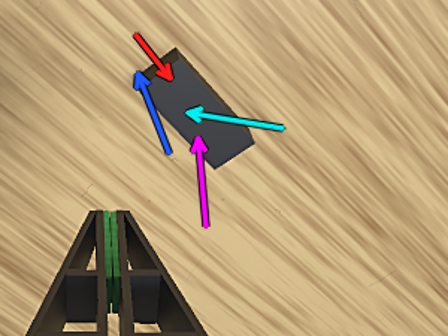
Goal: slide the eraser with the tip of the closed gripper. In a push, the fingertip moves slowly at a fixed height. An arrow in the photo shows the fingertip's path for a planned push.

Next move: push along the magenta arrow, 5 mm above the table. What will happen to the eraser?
It slides, and turns counterclockwise by about 5° (seen from above).
